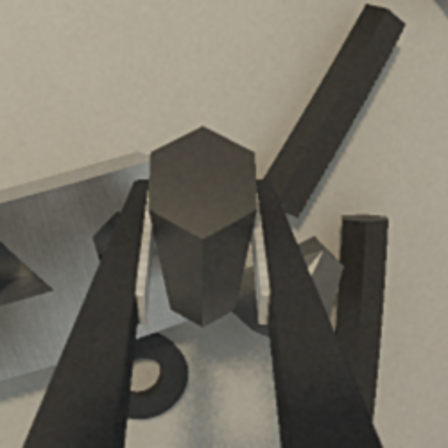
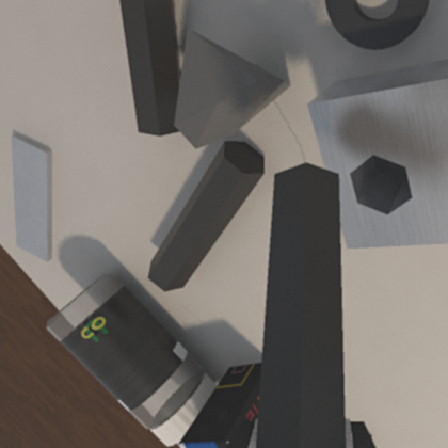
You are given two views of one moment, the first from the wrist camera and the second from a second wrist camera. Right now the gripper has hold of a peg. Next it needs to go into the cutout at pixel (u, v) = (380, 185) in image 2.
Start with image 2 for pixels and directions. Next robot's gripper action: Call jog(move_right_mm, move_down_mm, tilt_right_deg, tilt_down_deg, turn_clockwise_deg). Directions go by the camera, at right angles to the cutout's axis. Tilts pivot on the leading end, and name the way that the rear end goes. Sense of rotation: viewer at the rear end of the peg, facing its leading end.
jog(15.3, 9.6, -17, -28, -20)
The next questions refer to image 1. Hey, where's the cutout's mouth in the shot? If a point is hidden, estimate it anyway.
(126, 244)
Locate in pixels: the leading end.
(202, 292)
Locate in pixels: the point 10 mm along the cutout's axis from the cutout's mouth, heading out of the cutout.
(134, 251)
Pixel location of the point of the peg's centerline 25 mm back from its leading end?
(202, 269)
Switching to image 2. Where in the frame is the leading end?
(307, 184)
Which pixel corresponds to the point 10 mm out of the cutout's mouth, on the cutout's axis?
(372, 199)
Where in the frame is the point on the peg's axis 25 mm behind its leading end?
(305, 266)
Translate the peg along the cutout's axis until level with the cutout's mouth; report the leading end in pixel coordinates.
(335, 151)
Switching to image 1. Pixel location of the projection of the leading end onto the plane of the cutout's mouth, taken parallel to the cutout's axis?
(175, 272)
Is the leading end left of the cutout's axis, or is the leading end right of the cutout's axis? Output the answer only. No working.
Right
